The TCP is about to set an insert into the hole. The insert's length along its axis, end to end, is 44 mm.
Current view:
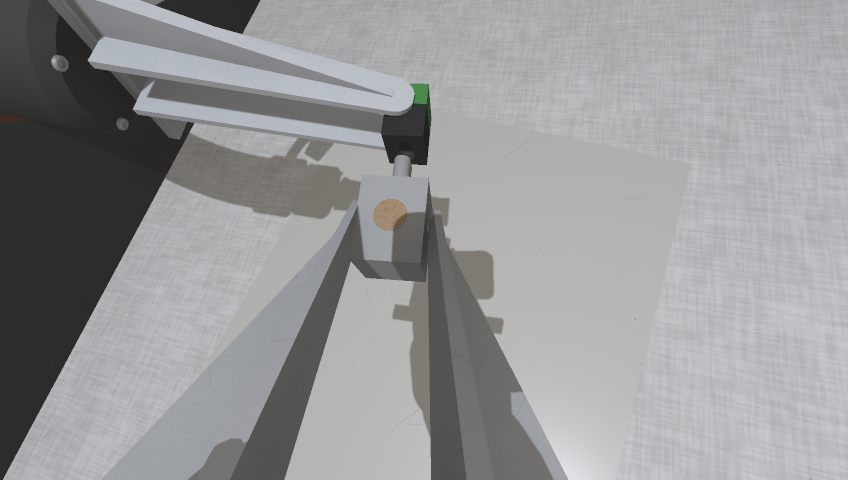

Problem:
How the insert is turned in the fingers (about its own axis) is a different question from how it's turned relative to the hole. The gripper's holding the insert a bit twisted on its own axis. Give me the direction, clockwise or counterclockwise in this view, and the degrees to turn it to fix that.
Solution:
Clockwise, 9.8°
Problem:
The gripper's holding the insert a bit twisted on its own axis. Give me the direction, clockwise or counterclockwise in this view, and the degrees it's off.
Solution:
Counterclockwise, 9.8°
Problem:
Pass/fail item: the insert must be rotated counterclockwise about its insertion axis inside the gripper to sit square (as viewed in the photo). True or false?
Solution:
False
